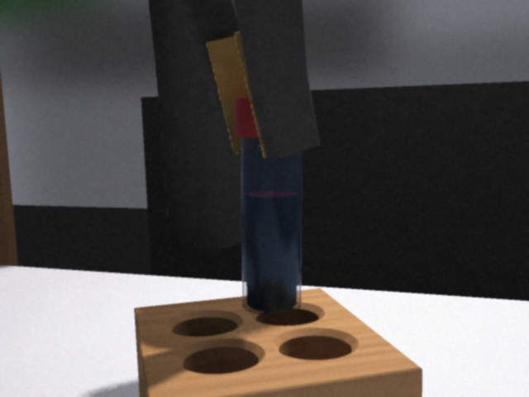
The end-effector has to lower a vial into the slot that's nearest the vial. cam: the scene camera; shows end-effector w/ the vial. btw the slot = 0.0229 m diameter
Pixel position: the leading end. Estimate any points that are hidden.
(271, 307)

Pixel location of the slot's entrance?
(287, 312)

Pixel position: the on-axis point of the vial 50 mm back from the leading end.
(271, 171)

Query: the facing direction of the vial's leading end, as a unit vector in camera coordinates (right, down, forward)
[0.00, 0.99, 0.12]

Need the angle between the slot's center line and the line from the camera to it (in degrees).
71 degrees

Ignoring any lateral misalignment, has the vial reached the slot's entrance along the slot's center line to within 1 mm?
Yes

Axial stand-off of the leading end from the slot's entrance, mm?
1 mm

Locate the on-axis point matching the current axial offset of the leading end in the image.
(287, 311)

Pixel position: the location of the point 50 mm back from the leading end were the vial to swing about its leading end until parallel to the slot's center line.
(267, 171)

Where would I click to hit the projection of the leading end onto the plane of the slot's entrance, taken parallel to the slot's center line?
(271, 308)

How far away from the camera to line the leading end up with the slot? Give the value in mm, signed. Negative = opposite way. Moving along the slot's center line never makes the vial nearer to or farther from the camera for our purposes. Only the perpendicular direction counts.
-5

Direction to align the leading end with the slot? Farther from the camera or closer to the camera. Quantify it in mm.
Closer, 5 mm

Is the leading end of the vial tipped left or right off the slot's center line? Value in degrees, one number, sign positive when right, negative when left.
-2

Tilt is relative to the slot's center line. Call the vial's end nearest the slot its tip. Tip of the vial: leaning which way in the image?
Left

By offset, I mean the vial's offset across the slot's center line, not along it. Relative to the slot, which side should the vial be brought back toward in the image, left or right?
Right

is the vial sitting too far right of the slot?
no
